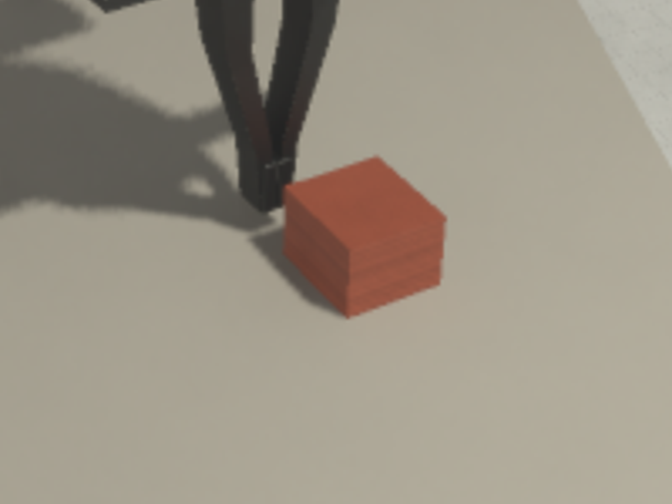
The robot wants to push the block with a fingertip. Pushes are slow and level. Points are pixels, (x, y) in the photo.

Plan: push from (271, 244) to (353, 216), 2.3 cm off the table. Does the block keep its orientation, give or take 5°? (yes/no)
yes

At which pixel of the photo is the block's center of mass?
(362, 235)

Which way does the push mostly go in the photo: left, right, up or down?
right
